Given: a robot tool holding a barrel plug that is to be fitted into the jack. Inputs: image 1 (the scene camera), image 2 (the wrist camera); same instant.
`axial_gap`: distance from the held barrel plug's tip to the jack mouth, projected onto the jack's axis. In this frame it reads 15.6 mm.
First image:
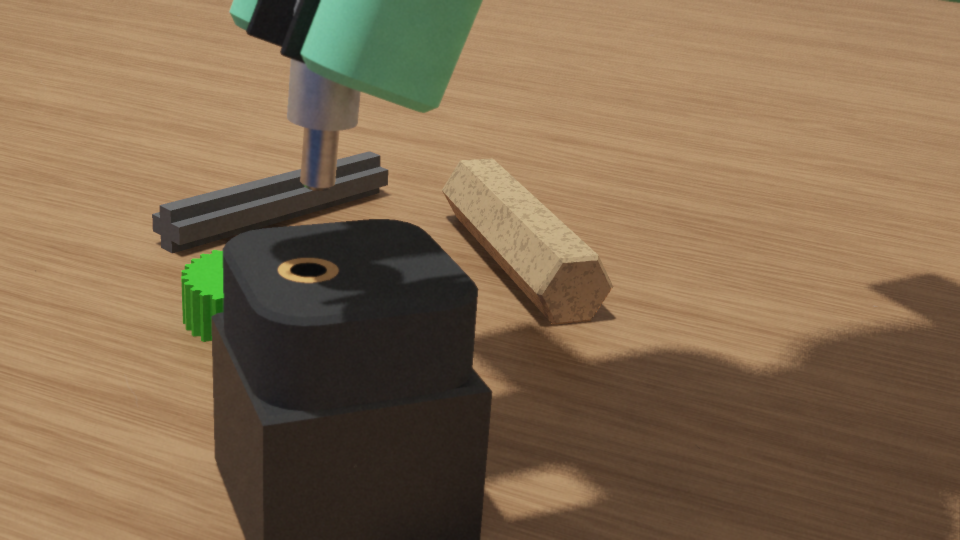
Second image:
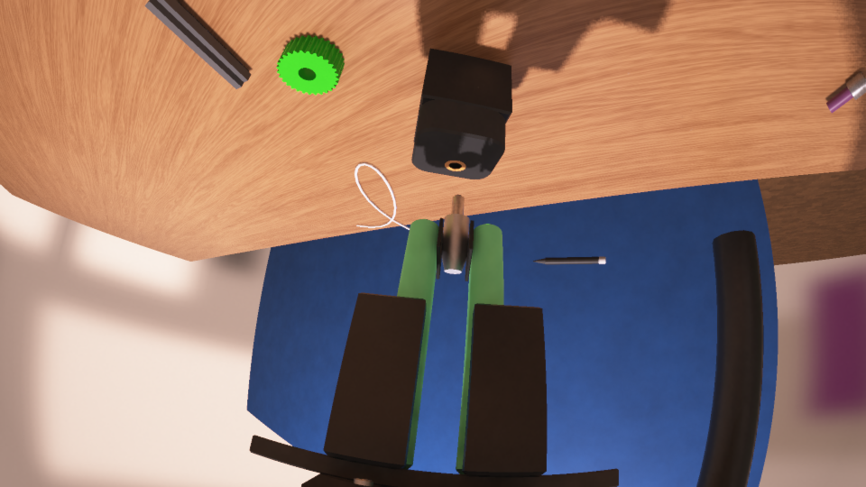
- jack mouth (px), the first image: [308, 270]
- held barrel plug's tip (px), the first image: [317, 186]
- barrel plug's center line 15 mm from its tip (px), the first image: [324, 94]
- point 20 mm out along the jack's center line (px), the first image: [309, 154]
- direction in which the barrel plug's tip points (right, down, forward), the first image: [-0.12, 0.91, 0.39]
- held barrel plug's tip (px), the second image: [458, 196]
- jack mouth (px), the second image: [455, 165]
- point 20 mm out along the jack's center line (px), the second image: [451, 205]
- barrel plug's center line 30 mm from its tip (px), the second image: [453, 261]
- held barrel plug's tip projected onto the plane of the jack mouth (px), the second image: [461, 166]
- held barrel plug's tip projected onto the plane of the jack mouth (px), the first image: [315, 276]
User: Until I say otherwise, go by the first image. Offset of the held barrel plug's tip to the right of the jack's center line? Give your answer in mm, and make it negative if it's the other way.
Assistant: 1.2
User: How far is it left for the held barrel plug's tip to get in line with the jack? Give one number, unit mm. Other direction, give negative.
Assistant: 1.2
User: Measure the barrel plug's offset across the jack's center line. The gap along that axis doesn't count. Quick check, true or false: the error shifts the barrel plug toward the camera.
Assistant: True
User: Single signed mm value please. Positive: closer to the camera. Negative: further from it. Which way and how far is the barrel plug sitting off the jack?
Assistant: 2.5
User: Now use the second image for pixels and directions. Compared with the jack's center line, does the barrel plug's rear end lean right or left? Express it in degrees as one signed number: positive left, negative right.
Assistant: -1
